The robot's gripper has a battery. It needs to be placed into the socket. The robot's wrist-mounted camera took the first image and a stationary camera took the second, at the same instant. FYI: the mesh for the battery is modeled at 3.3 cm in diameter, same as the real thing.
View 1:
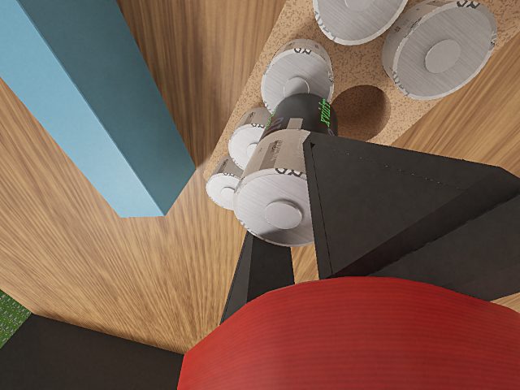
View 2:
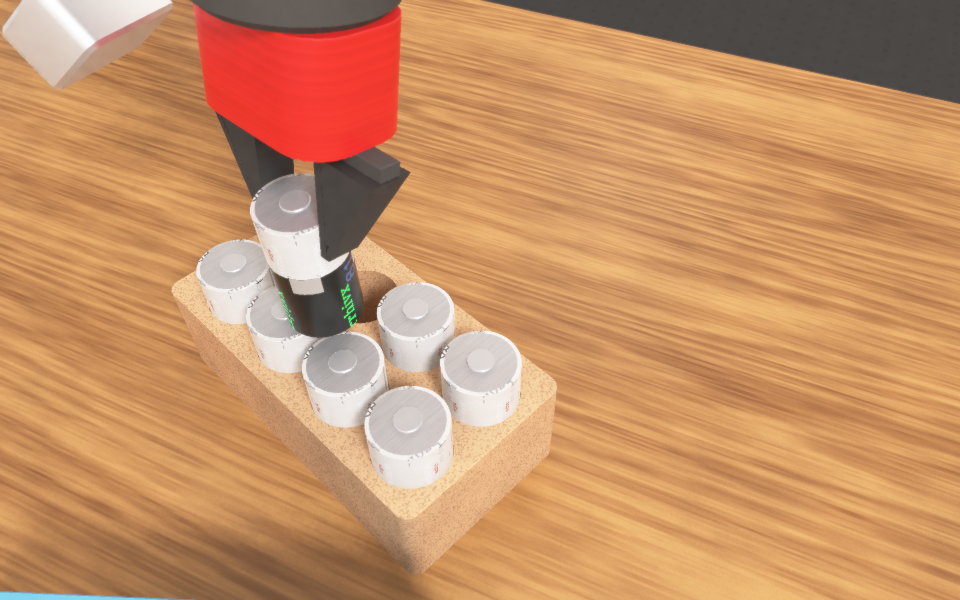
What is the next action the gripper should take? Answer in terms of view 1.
Swing the battery's back end 2° to the right, pivoting on its tip. Shift the battery 0.0277 m to the right and 0.0102 m further from the camera. Then slide it straight in.
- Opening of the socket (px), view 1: [357, 116]
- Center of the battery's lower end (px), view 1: [302, 127]
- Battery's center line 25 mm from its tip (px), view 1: [296, 153]
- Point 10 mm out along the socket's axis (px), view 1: [359, 124]
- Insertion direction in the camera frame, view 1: [0.19, -0.66, 0.73]
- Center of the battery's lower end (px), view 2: [325, 307]
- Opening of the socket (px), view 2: [362, 296]
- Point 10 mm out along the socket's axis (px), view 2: [360, 281]
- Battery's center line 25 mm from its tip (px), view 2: [314, 268]
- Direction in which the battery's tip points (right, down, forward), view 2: [0.03, 0.63, 0.78]
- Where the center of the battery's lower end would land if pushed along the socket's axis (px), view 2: [333, 342]
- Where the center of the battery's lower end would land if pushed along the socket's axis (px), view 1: [305, 108]
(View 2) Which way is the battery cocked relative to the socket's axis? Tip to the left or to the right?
Right
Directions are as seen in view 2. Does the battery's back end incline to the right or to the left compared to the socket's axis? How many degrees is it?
2° left
